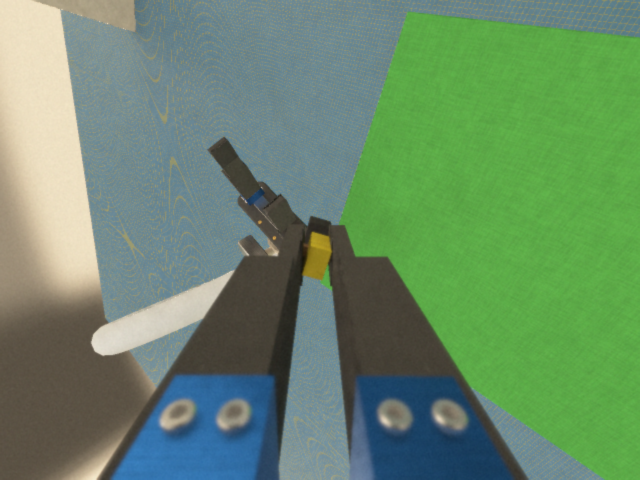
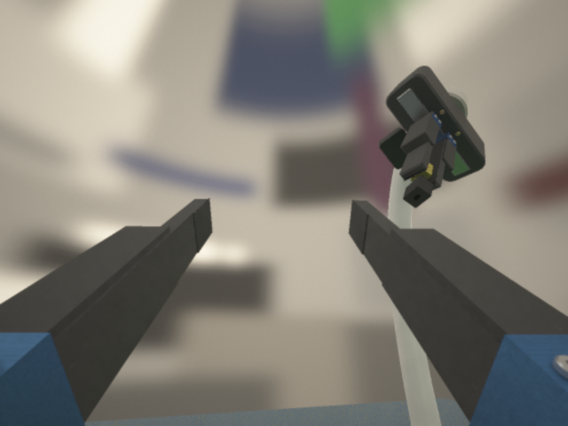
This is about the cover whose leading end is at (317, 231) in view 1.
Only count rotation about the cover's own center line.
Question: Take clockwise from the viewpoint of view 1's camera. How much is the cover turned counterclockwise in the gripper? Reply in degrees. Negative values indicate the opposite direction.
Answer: -15.9
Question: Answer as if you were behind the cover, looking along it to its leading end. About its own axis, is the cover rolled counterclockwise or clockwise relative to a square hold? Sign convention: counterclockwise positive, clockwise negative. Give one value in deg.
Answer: -15.9
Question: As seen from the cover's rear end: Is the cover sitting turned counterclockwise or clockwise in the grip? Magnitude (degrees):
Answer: clockwise, 15.9 degrees
